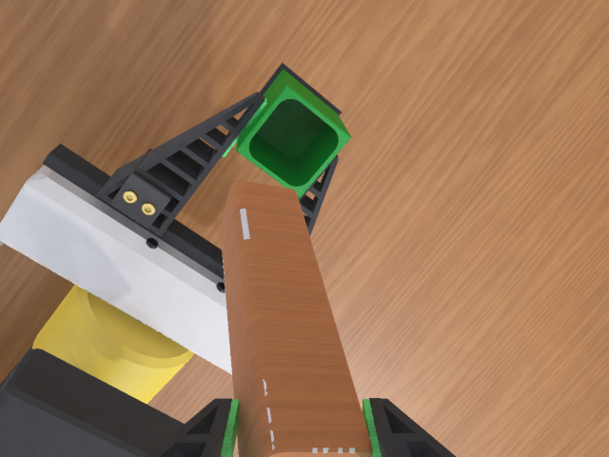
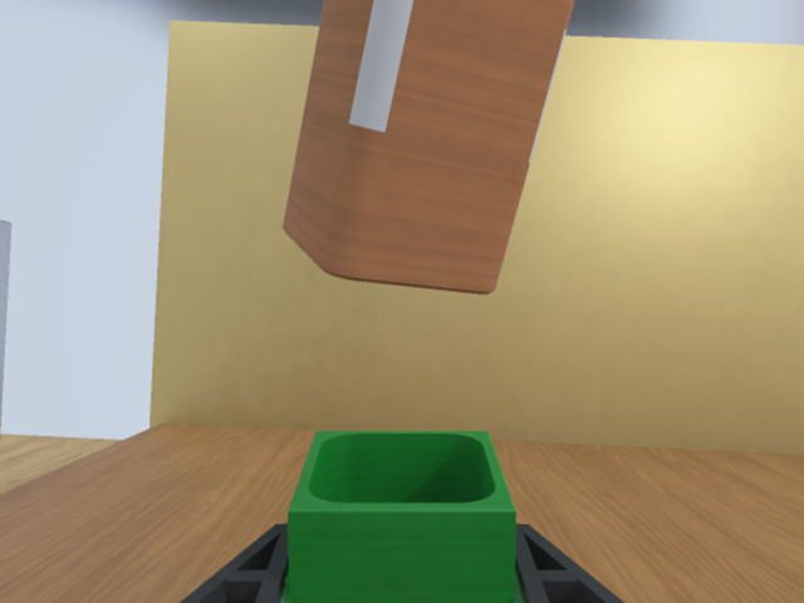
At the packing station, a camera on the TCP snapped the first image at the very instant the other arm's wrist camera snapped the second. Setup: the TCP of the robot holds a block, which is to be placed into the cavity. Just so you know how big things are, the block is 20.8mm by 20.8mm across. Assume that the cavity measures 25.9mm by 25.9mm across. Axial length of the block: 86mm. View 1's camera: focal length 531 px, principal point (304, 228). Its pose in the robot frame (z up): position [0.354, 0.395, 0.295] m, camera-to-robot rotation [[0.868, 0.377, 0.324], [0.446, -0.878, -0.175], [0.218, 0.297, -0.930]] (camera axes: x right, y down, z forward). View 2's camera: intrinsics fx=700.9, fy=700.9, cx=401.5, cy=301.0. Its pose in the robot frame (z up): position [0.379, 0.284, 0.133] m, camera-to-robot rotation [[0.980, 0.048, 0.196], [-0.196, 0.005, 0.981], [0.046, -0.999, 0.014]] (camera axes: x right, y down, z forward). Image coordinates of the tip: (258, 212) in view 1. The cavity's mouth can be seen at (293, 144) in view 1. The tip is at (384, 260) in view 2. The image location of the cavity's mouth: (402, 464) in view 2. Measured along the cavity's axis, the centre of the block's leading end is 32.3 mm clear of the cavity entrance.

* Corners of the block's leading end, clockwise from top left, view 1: (233, 180), (297, 190), (280, 240), (220, 233)
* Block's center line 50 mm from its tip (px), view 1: (280, 334)
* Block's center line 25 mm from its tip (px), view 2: (434, 37)
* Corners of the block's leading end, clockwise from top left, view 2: (281, 228), (423, 248), (498, 296), (330, 278)
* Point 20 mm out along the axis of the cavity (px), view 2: (402, 332)
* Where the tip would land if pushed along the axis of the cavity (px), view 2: (385, 520)
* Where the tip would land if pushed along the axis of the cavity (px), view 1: (259, 178)

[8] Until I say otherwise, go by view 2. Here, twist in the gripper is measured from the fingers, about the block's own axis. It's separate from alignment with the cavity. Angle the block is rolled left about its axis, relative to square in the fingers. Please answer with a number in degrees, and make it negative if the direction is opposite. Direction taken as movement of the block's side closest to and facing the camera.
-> +16

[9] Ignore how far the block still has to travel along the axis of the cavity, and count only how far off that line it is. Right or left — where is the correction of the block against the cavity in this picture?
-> Right

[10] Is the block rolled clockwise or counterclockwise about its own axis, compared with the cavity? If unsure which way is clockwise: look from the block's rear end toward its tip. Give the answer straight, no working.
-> Counterclockwise

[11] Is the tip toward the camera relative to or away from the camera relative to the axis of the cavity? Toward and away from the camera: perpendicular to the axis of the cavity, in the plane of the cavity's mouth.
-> Toward

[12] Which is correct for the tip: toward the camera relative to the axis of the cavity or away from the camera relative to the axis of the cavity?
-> Toward

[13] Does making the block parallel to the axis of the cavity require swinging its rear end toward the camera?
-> No

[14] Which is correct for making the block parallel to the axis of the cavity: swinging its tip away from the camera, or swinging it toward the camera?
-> Toward

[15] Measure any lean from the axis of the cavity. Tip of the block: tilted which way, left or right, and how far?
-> 13° to the left

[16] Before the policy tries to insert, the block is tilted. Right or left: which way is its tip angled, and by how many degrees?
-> Left, 13 degrees

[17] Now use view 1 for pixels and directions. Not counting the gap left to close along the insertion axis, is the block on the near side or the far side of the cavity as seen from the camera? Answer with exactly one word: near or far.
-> far
